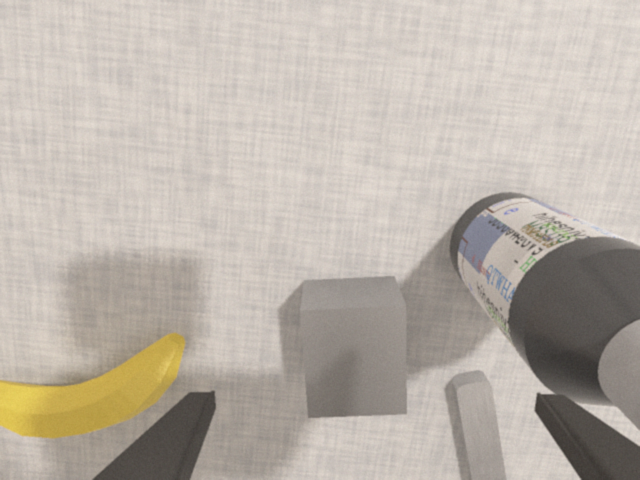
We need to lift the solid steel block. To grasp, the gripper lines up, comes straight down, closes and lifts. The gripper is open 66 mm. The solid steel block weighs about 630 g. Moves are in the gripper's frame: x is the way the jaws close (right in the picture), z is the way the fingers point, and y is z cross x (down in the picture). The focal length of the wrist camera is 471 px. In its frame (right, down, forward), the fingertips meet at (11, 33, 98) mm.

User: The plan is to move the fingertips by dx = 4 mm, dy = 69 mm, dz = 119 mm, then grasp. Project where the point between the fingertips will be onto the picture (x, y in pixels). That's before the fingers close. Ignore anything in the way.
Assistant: (355, 375)

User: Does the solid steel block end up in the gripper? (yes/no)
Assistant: yes
